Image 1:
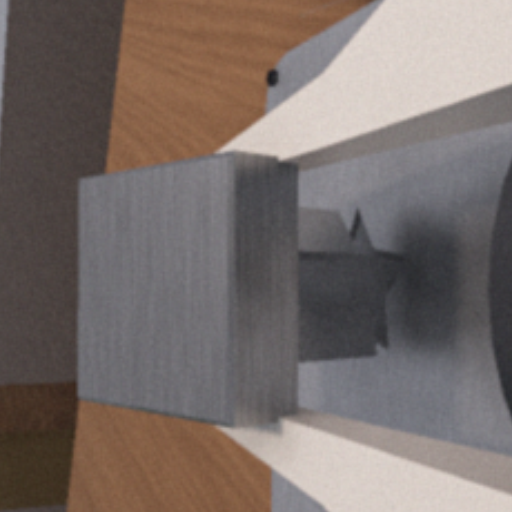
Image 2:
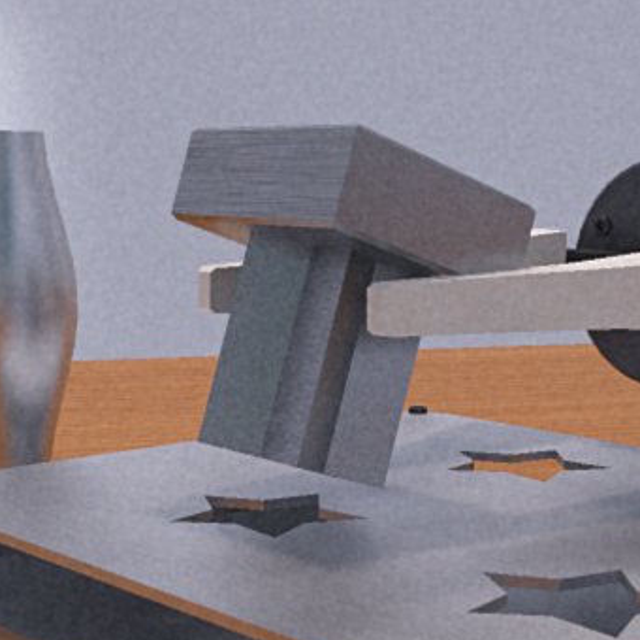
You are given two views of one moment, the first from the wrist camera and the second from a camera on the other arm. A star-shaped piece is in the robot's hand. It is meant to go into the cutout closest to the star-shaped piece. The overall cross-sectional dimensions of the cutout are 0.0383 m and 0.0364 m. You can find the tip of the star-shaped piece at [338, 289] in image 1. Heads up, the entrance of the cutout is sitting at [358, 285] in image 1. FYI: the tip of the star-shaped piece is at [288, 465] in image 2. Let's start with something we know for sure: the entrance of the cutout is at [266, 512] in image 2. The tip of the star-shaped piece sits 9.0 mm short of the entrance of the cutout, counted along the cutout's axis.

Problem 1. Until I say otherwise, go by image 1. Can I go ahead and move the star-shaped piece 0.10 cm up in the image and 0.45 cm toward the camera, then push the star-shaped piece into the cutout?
No. That move goes the wrong way. Swing the star-shaped piece's tail end 18 deg away from the camera, pivoting on its leading end. Shift the star-shaped piece 0.10 cm up in the image and 0.45 cm away from the camera. Then push it straight in.
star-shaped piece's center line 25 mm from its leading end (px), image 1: [267, 289]
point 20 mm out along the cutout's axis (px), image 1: [289, 285]
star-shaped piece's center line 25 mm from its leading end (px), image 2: [319, 341]
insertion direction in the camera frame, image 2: [0.00, 0.99, 0.17]
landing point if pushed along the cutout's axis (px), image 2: [287, 510]
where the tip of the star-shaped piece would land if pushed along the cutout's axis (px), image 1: [369, 289]
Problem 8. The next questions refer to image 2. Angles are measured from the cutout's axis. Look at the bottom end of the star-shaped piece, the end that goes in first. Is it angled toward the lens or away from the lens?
toward
